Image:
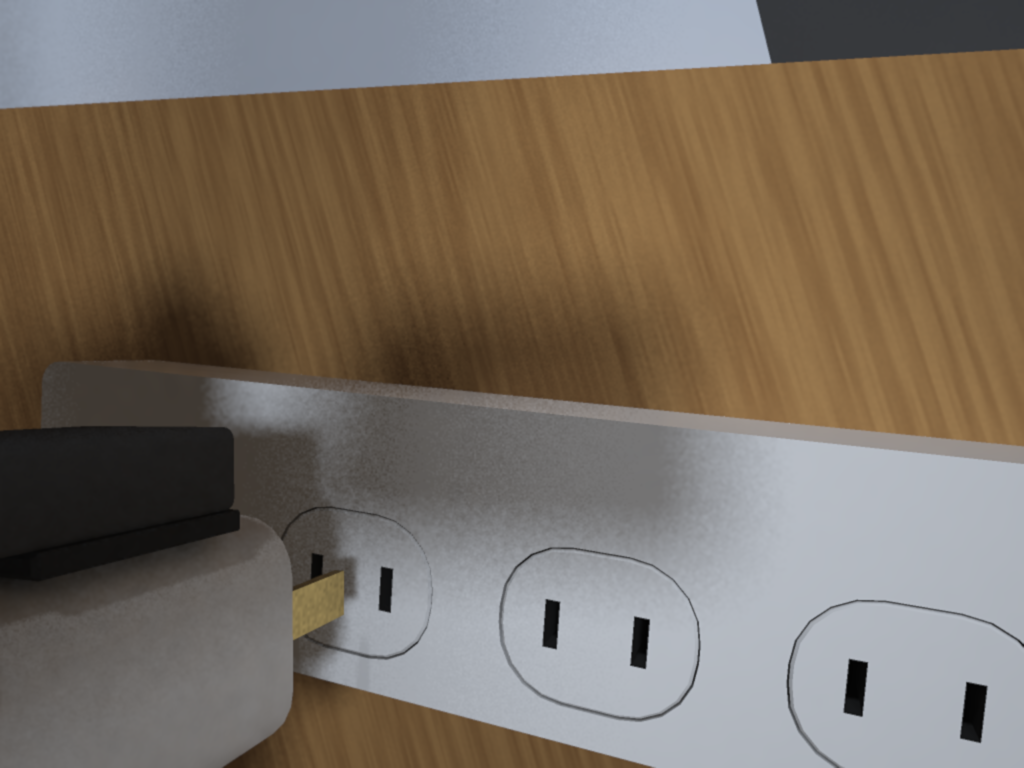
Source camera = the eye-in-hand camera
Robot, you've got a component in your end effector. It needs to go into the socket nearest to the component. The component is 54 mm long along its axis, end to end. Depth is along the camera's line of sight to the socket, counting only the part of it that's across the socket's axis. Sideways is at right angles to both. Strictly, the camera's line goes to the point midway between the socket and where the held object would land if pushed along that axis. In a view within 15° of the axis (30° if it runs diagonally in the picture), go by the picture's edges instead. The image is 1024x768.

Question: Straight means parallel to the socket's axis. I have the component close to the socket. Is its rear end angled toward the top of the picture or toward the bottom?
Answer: Top

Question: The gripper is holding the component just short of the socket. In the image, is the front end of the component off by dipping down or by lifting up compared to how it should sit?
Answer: down

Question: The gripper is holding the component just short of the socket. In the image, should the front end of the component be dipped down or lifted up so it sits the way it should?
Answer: up

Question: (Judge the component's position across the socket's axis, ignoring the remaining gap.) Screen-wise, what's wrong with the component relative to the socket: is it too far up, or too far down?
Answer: It's too far up on the screen.

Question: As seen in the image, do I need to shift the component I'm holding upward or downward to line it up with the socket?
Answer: downward

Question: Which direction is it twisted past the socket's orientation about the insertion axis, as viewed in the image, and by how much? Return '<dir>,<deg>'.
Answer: counterclockwise,5.8

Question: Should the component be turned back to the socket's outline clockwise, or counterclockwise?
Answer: clockwise

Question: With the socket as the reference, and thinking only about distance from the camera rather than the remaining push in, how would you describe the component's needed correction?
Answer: Closer to the camera

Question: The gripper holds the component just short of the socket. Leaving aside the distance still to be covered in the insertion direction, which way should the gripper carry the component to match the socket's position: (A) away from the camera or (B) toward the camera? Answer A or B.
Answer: B

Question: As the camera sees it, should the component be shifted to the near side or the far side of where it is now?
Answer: the near side
